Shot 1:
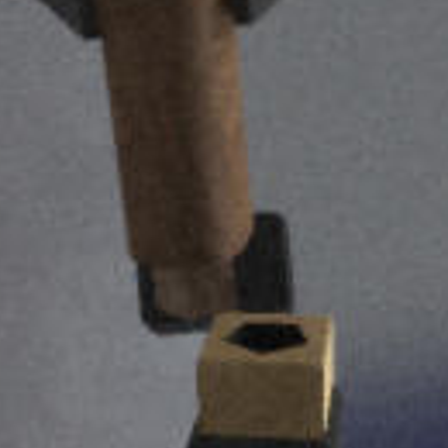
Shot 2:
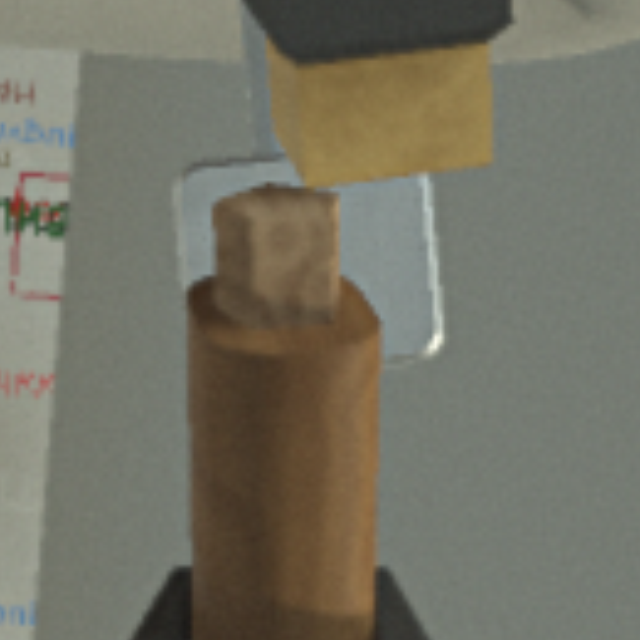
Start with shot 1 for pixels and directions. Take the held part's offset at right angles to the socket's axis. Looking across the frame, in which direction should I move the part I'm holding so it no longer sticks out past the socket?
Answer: To the right.
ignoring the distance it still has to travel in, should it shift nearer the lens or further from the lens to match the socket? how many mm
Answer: nearer the lens, 9.3 mm
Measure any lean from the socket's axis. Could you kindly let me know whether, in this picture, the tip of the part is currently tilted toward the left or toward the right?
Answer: The tip is tilted toward the right.
